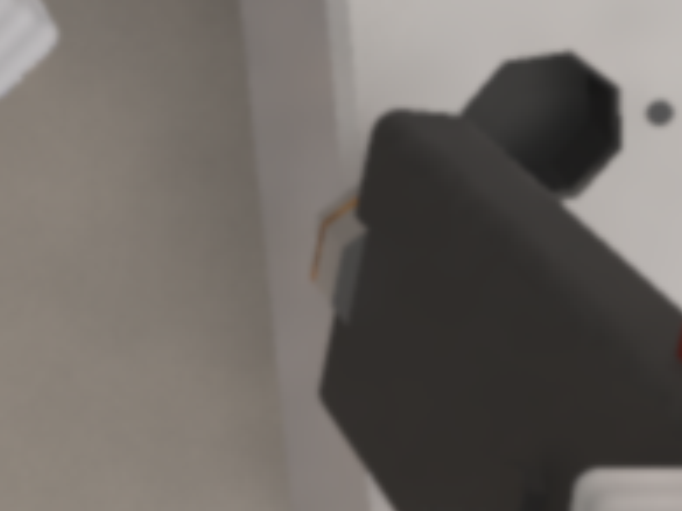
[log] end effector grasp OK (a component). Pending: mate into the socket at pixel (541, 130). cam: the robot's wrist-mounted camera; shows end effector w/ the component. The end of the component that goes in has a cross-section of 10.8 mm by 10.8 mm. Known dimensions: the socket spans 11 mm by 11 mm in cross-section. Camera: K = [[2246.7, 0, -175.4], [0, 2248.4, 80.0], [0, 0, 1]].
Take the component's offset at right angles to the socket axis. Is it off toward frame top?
No
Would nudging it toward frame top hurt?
No
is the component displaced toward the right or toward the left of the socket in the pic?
toward the left
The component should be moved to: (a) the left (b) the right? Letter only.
b
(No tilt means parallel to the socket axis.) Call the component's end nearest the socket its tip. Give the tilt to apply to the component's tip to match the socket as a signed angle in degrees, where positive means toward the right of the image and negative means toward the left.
+3.6°
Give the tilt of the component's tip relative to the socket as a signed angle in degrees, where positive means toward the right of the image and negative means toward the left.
-3.6°
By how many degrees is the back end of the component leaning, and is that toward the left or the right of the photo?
3.6°, toward the right.
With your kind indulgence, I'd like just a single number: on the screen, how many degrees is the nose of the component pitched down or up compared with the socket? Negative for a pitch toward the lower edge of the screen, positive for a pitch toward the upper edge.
-2.9°
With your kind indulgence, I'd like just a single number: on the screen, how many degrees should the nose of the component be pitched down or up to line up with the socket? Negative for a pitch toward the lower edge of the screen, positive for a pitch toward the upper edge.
+2.9°
